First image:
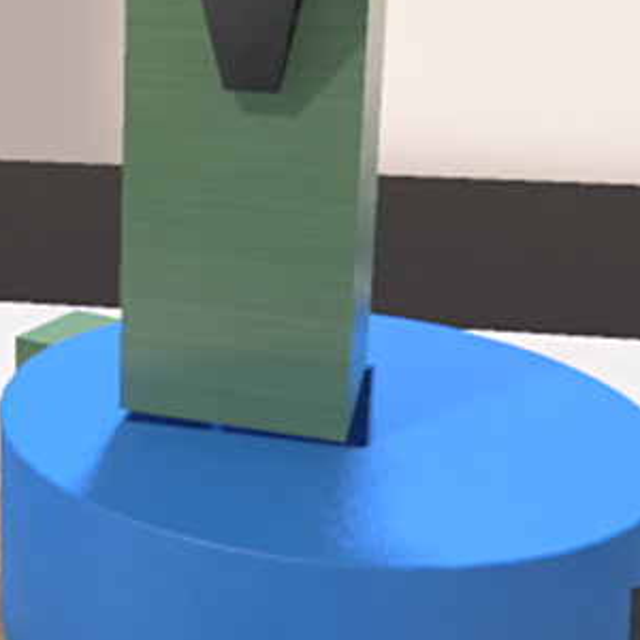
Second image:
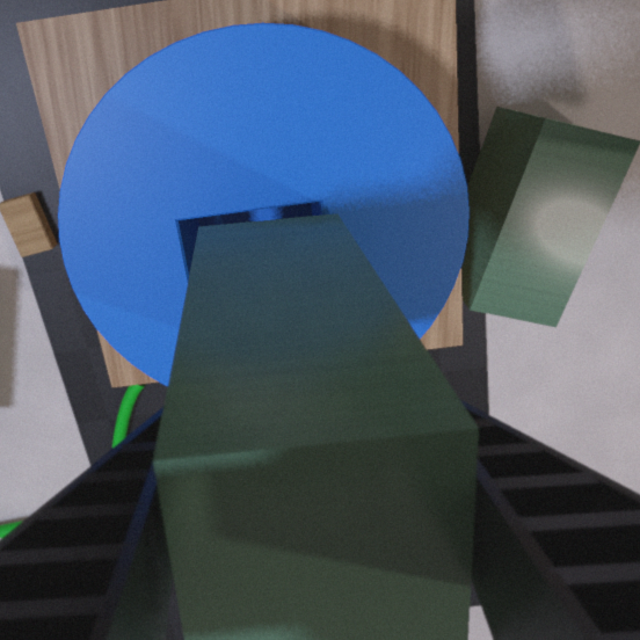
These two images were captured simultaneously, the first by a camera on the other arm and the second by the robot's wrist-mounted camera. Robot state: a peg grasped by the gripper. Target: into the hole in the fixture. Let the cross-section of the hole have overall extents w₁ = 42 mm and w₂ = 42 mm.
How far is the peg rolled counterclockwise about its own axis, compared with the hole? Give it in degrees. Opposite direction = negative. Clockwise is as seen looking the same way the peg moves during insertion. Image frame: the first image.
-3
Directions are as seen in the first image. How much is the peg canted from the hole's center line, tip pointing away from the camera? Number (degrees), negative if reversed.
2
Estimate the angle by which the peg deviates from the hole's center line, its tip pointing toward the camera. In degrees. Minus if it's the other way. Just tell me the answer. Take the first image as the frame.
-2
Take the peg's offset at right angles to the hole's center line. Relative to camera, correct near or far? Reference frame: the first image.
Far
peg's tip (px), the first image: x=249, y=381
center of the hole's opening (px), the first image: x=257, y=391
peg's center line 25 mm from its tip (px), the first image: x=254, y=255
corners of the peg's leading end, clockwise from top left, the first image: x=172, y=333, x=367, y=357, x=345, y=441, x=118, y=408
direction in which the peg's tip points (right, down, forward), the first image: [-0.01, 0.98, 0.19]
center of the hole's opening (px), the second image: x=258, y=276
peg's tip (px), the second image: x=273, y=283
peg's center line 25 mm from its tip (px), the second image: x=281, y=328
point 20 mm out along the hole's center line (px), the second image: x=259, y=310
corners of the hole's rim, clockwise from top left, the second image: x=177, y=221, x=321, y=202, x=334, y=328, x=202, y=345
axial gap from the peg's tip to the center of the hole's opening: 3.3 mm
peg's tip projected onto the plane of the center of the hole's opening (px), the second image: x=273, y=278
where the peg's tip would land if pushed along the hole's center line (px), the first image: x=249, y=398
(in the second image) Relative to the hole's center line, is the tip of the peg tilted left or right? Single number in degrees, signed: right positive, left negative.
-2
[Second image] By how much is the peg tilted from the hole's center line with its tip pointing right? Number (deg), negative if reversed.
-2
